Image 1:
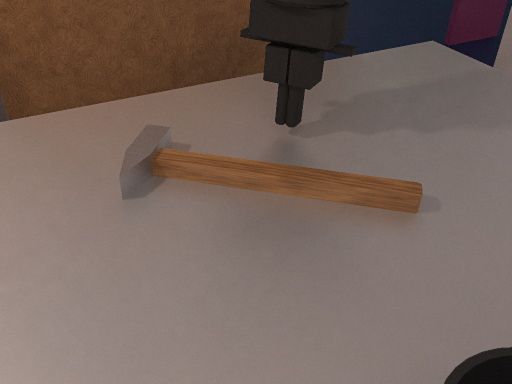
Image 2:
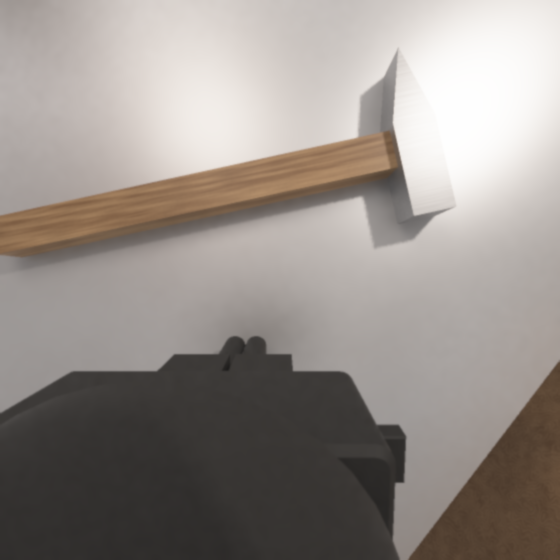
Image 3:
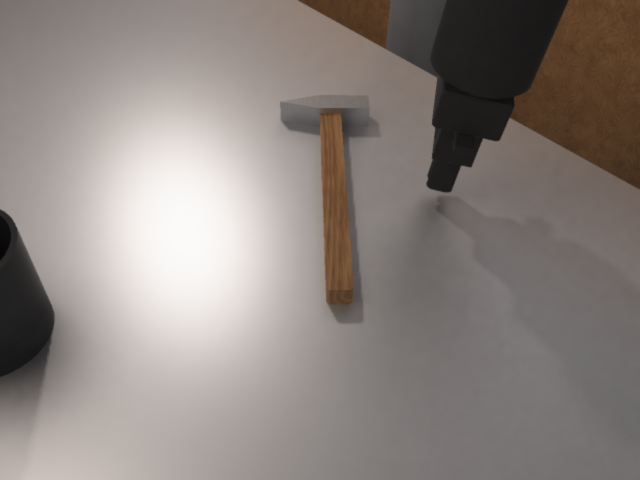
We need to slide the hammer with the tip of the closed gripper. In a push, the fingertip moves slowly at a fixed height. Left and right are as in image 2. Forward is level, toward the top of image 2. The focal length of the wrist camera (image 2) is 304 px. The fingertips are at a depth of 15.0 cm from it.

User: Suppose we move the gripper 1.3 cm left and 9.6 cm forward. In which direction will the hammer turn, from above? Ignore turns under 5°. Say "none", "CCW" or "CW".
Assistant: CW
